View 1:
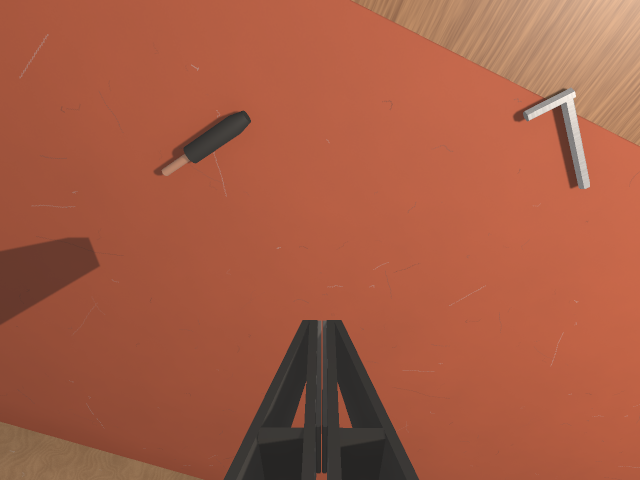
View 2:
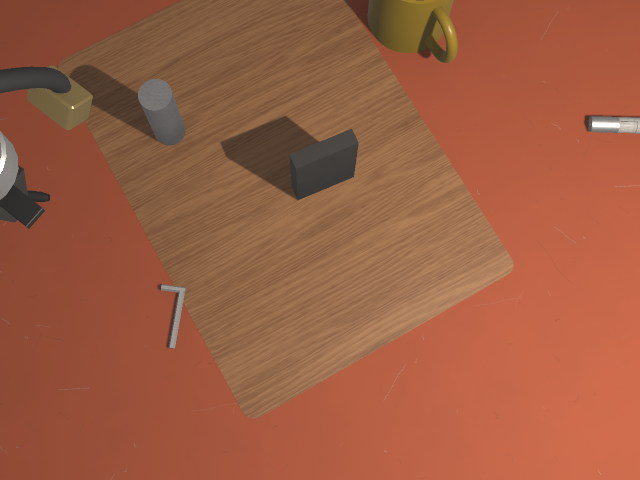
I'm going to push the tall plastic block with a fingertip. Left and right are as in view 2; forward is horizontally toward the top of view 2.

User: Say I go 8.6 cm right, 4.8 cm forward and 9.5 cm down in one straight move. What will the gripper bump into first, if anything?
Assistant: Nothing
